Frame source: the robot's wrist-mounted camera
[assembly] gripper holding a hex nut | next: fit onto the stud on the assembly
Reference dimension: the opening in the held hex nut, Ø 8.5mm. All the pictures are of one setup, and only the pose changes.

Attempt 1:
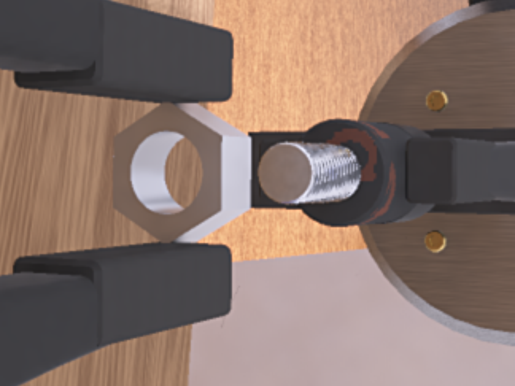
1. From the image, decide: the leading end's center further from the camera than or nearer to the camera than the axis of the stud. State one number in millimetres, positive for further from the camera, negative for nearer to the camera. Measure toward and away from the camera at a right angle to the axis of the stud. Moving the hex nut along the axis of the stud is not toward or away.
0.0
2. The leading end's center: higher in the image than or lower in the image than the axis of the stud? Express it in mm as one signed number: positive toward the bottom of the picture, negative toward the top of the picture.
0.0
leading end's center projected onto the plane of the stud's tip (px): [285, 172]
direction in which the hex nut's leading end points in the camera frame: [0.49, -0.01, 0.87]

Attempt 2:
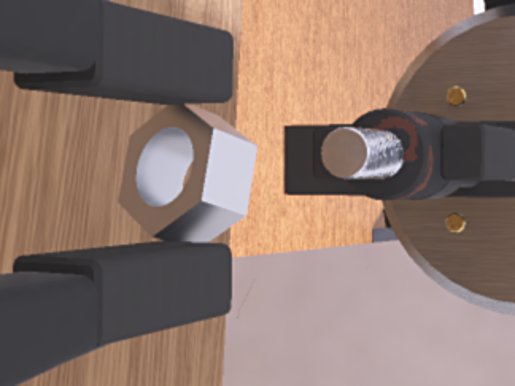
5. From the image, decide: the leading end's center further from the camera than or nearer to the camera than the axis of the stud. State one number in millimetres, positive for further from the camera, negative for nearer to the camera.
-4.9
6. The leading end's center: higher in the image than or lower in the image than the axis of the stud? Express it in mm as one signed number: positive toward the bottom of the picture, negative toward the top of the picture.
+4.1
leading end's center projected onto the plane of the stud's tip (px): [374, 180]
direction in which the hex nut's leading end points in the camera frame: [0.71, 0.25, 0.66]

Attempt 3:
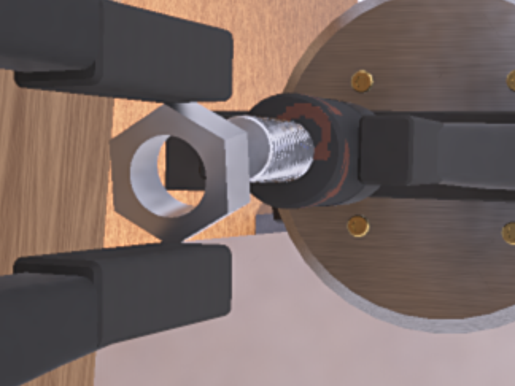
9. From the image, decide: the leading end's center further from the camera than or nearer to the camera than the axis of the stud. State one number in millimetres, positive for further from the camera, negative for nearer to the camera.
+1.4
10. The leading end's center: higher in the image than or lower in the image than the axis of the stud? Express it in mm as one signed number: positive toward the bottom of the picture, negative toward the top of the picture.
+2.1
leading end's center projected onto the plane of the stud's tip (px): [229, 166]
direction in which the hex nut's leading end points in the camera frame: [0.39, -0.16, 0.91]

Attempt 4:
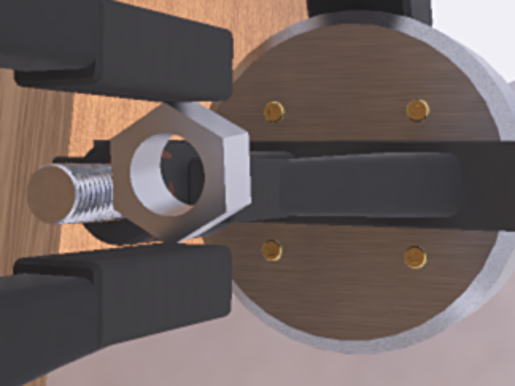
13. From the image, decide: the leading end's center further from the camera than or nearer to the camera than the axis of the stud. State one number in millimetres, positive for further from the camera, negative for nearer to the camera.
-25.1
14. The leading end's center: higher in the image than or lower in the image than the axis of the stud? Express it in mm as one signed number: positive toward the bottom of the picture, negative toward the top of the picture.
-2.8
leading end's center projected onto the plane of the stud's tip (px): [234, 167]
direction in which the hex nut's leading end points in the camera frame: [0.43, -0.13, 0.89]

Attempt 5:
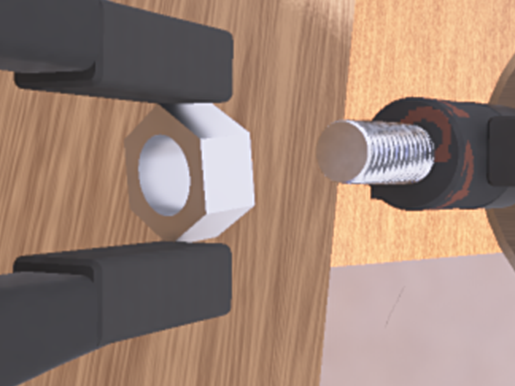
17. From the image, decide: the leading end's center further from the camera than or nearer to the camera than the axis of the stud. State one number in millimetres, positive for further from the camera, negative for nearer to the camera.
+3.2
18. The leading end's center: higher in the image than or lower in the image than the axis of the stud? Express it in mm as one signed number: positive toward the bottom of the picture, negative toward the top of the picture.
+2.1
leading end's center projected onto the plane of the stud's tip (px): [318, 168]
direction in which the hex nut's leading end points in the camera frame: [0.77, -0.13, 0.63]

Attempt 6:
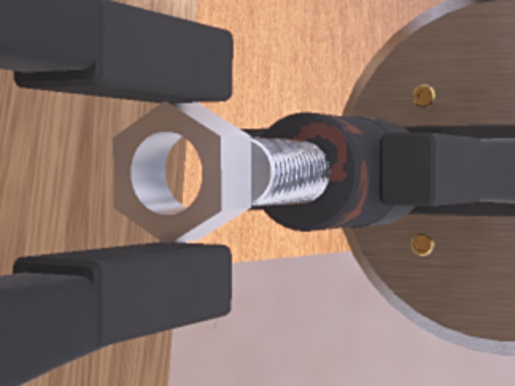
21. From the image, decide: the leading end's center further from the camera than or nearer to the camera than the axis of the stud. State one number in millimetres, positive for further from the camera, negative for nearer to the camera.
+1.3
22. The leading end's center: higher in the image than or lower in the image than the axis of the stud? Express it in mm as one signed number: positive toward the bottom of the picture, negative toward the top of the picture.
0.0
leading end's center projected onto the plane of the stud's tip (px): [231, 171]
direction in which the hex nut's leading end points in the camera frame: [0.50, -0.04, 0.86]

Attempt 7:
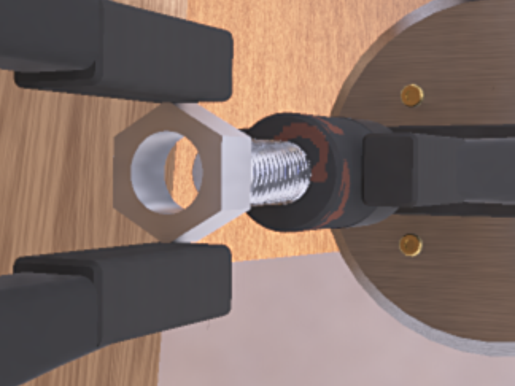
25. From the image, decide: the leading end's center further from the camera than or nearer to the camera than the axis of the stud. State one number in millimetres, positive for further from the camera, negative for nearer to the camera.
0.0
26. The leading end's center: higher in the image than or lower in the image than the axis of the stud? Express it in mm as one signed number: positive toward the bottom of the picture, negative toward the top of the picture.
0.0
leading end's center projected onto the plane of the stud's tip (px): [221, 172]
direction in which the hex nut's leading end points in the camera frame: [0.49, -0.01, 0.87]

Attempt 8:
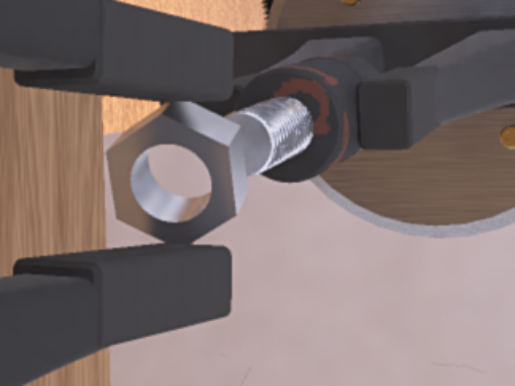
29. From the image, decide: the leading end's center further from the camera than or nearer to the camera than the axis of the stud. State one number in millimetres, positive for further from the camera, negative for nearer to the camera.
+2.0
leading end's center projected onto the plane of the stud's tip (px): [224, 145]
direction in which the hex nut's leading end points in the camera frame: [0.23, -0.36, 0.90]
